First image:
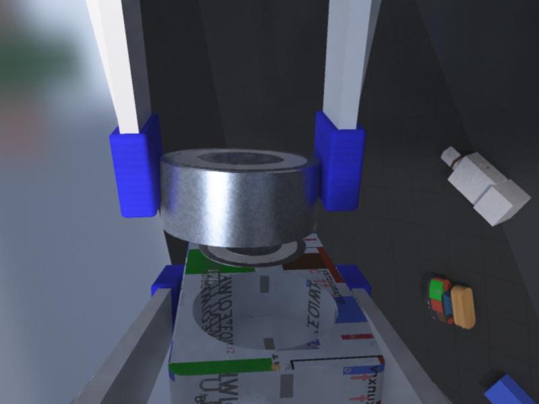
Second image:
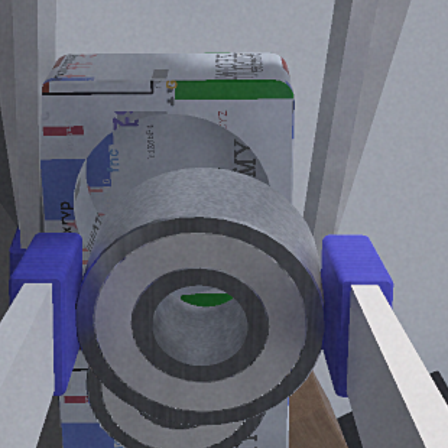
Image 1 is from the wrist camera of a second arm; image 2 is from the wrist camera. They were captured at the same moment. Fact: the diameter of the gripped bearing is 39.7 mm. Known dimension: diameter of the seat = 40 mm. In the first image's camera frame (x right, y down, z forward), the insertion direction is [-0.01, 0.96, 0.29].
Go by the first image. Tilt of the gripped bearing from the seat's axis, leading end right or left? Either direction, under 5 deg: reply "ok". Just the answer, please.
ok
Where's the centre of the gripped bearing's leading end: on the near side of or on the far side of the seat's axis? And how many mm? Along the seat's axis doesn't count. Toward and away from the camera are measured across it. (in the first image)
0 mm
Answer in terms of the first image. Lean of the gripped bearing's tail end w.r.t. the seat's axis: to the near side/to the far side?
far side
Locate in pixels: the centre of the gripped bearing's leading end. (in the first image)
[239, 220]
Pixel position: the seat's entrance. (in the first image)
[264, 304]
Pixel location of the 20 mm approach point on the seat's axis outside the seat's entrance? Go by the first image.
[266, 237]
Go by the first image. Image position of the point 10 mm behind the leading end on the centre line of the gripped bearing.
[240, 183]
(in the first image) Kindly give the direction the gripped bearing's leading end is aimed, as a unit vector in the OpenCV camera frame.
[-0.03, 0.97, 0.24]
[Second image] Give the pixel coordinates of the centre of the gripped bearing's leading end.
[205, 270]
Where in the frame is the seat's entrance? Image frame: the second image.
[173, 208]
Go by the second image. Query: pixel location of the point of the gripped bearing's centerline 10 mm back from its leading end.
[202, 303]
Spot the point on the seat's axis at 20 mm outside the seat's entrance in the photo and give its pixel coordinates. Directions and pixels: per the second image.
[166, 255]
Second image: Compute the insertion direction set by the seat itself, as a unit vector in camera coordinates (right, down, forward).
[0.00, -0.33, 0.95]
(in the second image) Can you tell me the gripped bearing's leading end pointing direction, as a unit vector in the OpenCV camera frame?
[0.03, -0.37, 0.93]
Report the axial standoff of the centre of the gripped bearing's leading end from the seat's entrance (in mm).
25
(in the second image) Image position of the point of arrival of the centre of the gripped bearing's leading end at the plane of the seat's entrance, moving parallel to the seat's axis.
[208, 209]
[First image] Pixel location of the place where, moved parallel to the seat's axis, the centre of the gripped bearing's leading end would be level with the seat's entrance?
[239, 304]
